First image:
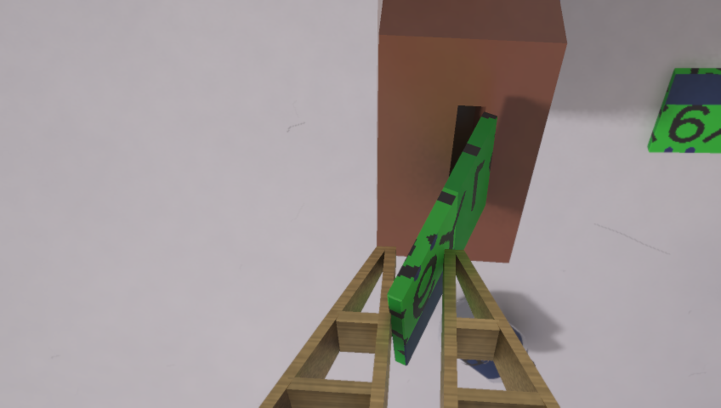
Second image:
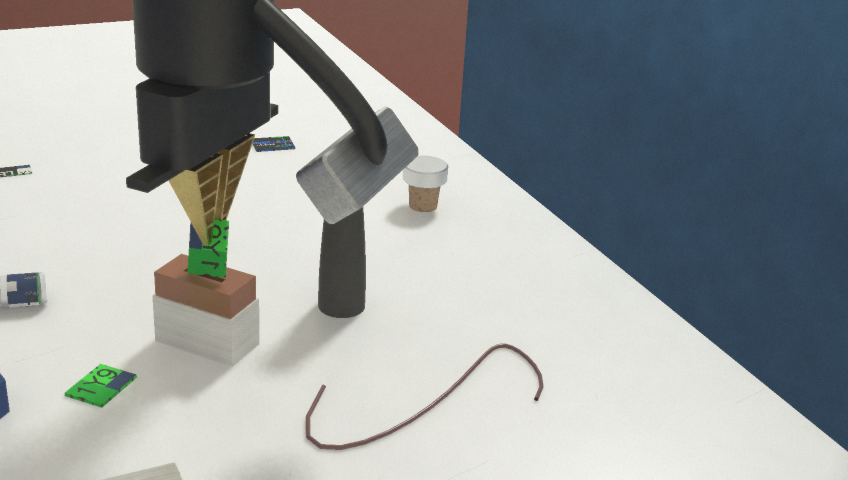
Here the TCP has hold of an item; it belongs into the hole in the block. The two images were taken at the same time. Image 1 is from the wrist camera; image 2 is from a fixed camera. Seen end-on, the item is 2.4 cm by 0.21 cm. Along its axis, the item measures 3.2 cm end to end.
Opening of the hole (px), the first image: [463, 166]
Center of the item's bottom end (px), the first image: [485, 161]
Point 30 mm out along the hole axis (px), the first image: [464, 325]
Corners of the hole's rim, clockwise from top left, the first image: [457, 105], [486, 106], [467, 217], [443, 215]
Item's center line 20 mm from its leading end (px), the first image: [433, 264]
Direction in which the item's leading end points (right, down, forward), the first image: [0.45, -0.77, 0.44]
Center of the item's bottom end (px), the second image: [206, 275]
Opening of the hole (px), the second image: [204, 275]
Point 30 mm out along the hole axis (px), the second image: [202, 227]
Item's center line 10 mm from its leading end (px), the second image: [207, 257]
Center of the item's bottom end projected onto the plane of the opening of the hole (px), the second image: [206, 278]
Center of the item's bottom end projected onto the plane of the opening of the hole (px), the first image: [484, 151]
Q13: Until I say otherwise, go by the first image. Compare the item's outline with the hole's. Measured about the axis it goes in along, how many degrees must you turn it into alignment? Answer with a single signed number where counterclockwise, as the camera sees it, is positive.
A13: -2 degrees
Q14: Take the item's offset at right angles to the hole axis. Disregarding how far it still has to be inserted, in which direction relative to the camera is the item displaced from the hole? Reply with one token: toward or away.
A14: toward
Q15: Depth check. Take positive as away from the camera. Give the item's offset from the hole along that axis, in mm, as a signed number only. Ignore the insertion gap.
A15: -3.1
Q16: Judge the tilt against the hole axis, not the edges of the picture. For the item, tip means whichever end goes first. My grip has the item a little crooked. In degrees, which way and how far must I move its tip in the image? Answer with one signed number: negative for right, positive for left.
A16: 23°
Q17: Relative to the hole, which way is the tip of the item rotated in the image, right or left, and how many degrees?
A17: Right, 23 degrees
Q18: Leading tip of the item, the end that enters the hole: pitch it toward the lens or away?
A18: Away
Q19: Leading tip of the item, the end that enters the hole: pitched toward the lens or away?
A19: Toward the lens
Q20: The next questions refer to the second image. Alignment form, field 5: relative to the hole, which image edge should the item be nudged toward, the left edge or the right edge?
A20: Left edge
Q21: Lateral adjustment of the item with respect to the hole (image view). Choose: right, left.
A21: Left
